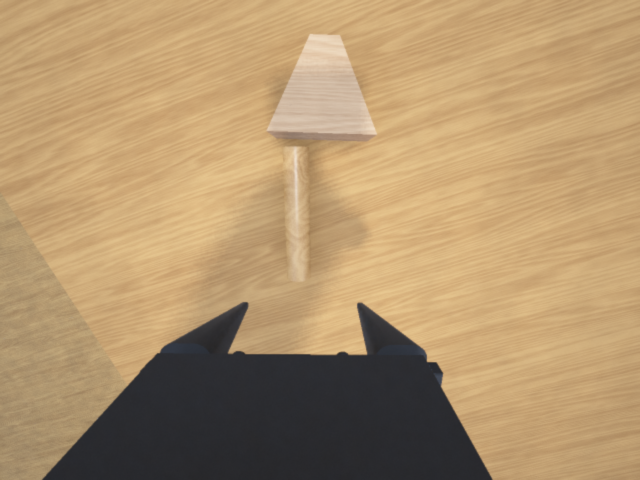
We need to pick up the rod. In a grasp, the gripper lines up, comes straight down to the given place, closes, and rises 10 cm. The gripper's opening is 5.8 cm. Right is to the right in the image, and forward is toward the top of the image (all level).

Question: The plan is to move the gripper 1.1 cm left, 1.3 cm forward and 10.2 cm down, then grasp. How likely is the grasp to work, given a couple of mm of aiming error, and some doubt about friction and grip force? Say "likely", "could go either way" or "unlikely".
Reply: could go either way

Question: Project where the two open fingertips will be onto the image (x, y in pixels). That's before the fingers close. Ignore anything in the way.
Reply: [267, 234] and [330, 235]

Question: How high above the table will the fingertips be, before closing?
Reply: 2.0 cm
